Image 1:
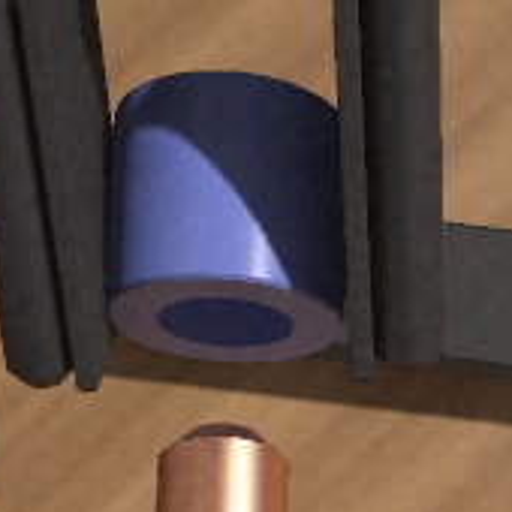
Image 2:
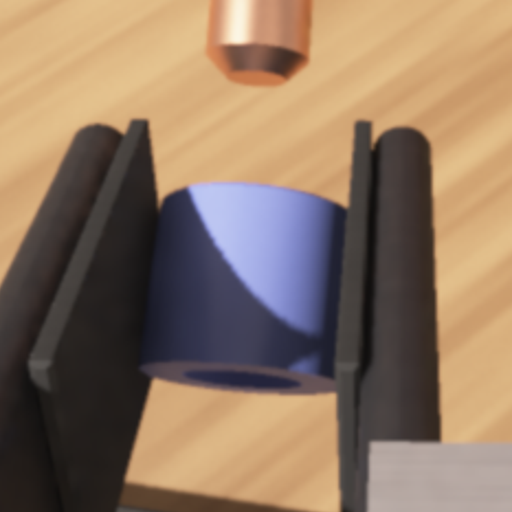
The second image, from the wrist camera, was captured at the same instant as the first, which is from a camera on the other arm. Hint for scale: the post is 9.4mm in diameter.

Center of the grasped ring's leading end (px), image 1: (225, 323)
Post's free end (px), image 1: (224, 439)
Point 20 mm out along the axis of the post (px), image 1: (231, 194)
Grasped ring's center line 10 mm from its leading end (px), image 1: (230, 198)
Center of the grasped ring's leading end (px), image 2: (261, 212)
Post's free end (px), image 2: (256, 79)
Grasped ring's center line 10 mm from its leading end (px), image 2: (249, 318)
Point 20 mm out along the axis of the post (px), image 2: (241, 299)
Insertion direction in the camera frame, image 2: [0.04, -0.99, 0.16]
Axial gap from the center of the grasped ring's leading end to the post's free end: 11.6 mm
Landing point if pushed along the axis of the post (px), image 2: (269, 91)
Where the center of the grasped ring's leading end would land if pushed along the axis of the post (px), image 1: (221, 463)
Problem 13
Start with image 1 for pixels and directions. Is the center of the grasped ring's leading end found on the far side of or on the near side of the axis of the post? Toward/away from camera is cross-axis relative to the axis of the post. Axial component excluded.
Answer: Far side
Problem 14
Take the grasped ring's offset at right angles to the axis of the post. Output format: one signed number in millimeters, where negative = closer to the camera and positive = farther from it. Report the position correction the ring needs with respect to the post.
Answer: -4.4
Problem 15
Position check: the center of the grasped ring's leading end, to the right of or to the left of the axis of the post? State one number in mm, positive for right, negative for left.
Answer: -0.2
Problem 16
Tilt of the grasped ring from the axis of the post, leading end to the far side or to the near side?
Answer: Far side
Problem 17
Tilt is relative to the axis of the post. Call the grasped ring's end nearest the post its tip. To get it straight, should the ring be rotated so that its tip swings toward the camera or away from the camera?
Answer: Toward the camera
